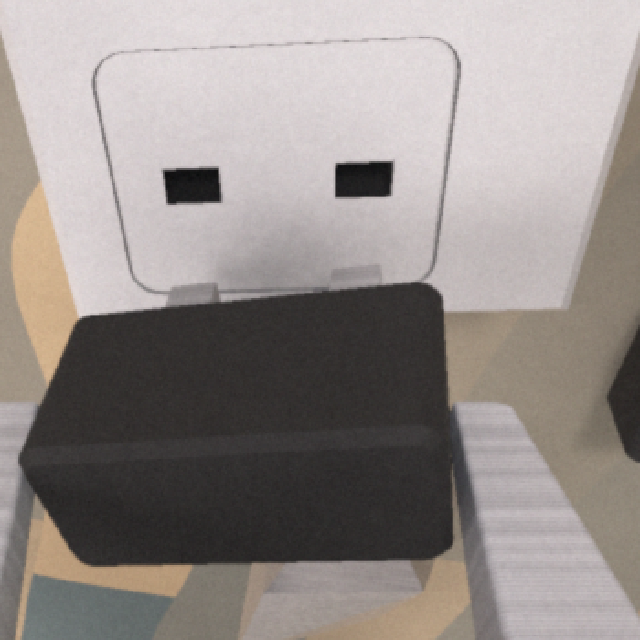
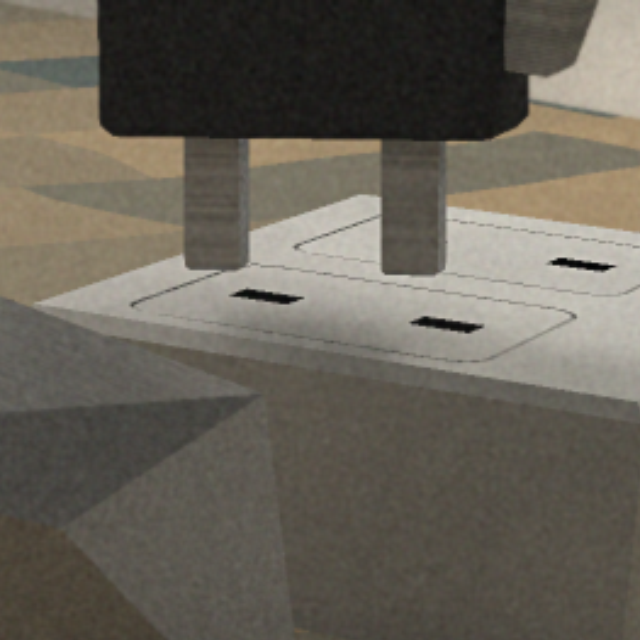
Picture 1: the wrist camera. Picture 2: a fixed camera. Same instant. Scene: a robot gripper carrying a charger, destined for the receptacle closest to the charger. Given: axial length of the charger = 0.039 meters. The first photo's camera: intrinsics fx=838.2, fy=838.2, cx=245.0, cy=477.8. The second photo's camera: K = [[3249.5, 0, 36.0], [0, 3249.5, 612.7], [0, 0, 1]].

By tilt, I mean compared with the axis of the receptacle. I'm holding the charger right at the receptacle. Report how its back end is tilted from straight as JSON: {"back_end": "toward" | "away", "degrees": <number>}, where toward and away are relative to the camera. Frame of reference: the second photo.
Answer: {"back_end": "away", "degrees": 4}
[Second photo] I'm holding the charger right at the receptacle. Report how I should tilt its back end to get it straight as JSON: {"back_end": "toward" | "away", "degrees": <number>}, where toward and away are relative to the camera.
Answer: {"back_end": "toward", "degrees": 4}
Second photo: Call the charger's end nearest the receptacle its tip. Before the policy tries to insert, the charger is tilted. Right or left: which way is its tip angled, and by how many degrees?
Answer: Right, 4 degrees
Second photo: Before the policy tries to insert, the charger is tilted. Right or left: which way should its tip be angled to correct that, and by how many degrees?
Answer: Left, 4 degrees
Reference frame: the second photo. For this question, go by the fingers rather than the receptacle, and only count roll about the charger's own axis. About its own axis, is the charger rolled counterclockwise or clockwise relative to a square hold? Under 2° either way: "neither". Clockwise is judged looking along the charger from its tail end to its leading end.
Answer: Counterclockwise
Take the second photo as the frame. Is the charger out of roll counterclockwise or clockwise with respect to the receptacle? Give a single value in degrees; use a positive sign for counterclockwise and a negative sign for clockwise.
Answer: +9
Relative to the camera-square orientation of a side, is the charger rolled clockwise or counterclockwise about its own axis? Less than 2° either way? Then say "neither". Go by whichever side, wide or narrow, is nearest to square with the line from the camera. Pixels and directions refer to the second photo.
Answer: Clockwise
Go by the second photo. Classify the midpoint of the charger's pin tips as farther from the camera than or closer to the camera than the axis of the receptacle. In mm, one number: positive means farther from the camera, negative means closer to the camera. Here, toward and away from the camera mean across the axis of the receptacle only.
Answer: -10.4
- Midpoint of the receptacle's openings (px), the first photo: (277, 183)
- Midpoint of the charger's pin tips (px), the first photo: (276, 285)
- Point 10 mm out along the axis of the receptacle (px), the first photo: (276, 228)
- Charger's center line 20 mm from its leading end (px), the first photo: (257, 386)
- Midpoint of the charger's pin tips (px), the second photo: (314, 271)
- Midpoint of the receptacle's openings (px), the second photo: (355, 310)
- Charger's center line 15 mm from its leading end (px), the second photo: (314, 132)
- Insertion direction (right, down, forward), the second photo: [-0.05, 0.95, 0.30]
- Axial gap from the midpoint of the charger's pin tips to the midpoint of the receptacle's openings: 6.2 mm
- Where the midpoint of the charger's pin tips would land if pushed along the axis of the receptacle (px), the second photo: (309, 326)
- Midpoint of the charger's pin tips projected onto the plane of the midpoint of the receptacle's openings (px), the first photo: (276, 258)
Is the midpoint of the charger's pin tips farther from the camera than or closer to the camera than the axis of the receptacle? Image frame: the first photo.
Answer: Farther
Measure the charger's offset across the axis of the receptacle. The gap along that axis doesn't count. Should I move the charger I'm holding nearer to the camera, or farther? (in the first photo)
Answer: I should move it nearer.
